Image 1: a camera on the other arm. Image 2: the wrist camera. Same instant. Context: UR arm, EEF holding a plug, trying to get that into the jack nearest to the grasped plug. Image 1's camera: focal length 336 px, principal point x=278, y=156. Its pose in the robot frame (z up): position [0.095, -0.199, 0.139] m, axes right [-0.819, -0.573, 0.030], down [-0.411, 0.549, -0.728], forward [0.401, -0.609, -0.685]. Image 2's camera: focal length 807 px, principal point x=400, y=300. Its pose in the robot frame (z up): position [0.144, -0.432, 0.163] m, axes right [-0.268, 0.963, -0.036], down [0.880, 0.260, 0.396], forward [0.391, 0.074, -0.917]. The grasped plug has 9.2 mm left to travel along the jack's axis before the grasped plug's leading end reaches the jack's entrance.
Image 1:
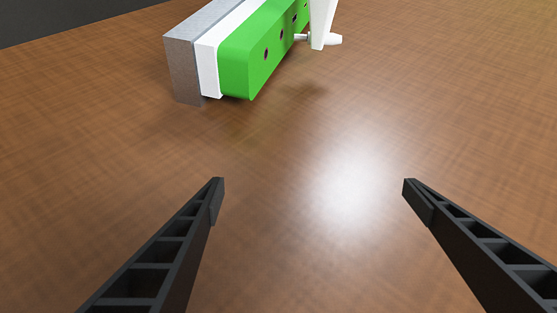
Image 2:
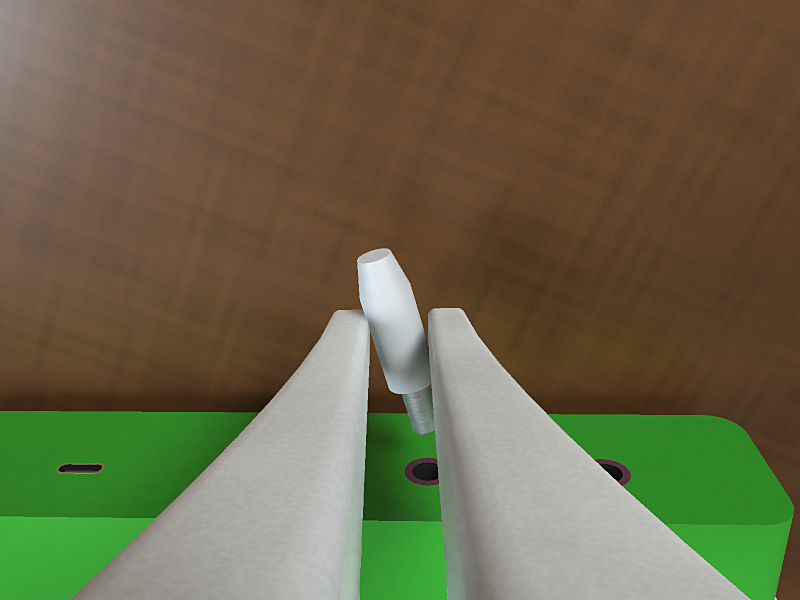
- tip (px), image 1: x=293, y=37
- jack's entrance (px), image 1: x=281, y=34
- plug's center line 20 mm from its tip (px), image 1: x=319, y=38
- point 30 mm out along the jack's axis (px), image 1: x=320, y=41
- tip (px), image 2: x=427, y=429
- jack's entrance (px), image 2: x=428, y=471
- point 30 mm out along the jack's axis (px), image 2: x=427, y=332
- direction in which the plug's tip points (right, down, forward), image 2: [0.27, 0.89, 0.38]
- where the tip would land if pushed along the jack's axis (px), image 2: x=427, y=469
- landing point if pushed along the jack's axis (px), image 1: x=281, y=35

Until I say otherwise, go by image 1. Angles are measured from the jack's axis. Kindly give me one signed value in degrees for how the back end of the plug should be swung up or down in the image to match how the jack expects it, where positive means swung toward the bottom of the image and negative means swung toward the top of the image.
+6.4°

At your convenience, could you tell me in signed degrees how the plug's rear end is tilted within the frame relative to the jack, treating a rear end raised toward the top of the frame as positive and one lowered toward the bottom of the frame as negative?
+6.4°

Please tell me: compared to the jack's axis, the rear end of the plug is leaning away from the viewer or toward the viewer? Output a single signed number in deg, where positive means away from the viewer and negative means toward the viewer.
13.4

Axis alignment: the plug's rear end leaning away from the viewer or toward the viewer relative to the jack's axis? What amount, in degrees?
13.4° away

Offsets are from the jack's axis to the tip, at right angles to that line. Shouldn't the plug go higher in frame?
Yes

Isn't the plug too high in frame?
No
